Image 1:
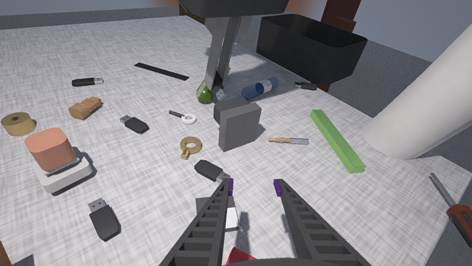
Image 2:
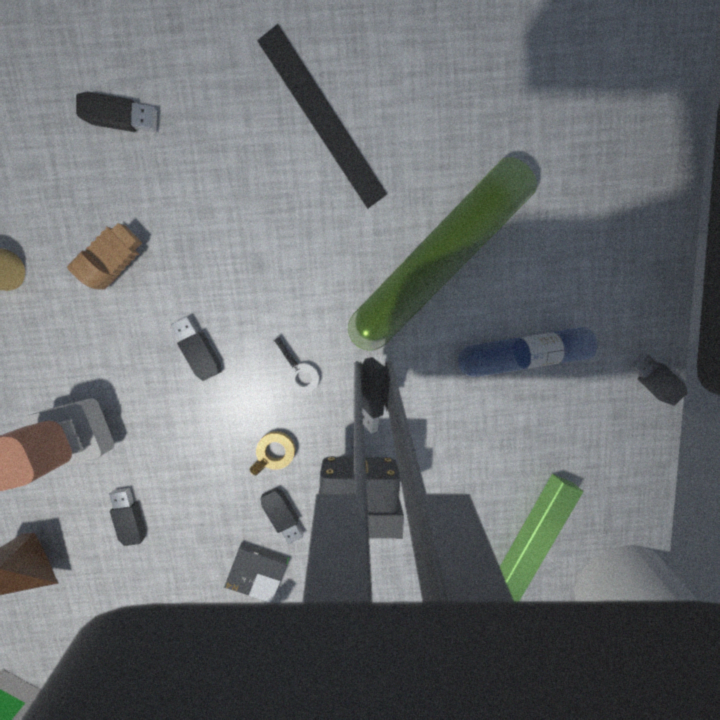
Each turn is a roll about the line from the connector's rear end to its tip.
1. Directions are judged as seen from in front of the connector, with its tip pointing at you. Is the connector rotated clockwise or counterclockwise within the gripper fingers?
Clockwise
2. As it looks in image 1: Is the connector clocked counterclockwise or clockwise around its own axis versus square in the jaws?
Clockwise
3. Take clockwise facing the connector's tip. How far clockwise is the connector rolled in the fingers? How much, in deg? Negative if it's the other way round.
29
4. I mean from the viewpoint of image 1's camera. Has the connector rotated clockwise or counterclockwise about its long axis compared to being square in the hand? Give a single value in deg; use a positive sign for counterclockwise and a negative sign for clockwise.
-29
